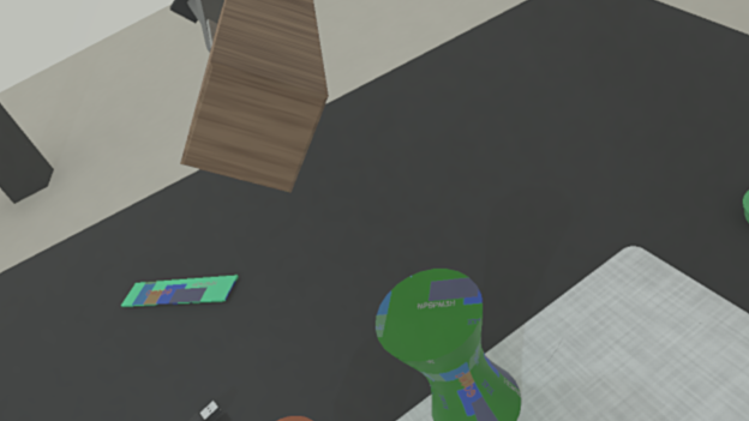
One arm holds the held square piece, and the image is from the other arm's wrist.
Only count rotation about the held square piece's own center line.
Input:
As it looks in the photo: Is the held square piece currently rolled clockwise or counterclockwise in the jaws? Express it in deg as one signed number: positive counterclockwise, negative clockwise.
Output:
16
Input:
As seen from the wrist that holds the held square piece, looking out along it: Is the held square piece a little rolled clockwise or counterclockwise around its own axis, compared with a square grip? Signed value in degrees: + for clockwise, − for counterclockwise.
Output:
16
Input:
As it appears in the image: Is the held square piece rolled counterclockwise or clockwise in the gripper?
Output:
Counterclockwise
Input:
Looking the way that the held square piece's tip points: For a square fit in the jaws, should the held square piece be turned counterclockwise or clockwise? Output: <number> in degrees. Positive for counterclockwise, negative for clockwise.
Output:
16
